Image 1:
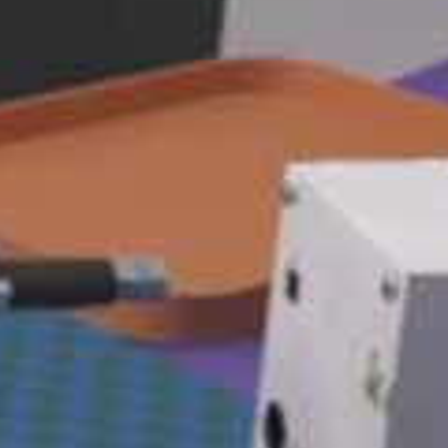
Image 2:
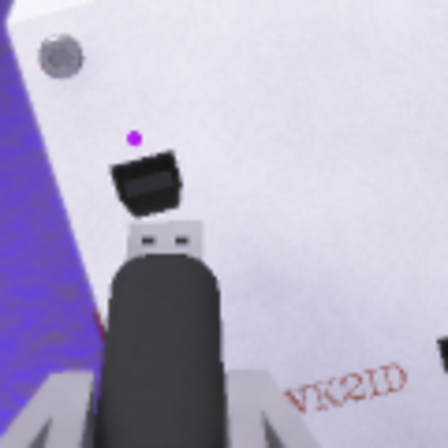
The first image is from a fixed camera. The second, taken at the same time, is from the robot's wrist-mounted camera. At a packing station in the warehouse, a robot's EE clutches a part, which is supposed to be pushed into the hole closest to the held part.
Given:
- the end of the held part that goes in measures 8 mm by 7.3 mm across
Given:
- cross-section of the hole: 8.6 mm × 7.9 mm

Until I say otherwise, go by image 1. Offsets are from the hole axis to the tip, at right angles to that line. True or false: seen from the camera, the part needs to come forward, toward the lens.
False
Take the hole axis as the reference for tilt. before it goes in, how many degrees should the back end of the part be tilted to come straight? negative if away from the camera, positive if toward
+2°
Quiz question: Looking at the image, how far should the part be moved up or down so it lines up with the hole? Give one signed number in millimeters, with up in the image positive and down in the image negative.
-1.7 mm
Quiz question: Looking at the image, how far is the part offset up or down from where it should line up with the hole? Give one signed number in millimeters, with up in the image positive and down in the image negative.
+1.7 mm
